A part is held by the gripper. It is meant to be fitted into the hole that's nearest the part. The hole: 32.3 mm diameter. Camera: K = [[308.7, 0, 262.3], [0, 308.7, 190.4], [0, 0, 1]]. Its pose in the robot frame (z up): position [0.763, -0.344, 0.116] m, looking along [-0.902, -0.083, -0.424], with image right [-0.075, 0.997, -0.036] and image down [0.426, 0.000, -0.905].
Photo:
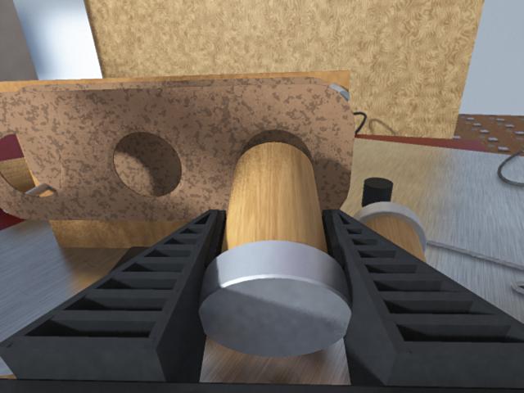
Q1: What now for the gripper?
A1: Tilt the part's back end 4° to the left and 13° nearer to the camera, pivoting on its tip. Then guide it straight in.
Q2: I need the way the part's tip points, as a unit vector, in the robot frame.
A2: [-0.97, -0.04, 0.24]
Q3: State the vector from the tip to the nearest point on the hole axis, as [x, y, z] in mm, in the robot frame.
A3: [0.0, 0.2, -0.1]
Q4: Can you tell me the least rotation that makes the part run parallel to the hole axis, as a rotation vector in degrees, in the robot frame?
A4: [0, -14, -2]
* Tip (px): x=273, y=176
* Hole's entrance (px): x=275, y=166
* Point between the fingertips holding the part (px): x=273, y=223
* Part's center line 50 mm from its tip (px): x=274, y=283
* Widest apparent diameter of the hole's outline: 73 px
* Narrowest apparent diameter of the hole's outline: 68 px
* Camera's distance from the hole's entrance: 13.7 cm
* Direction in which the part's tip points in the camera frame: [0.03, -0.63, 0.78]
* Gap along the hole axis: 12.5 mm
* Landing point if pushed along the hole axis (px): x=275, y=165
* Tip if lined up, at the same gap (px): x=274, y=177
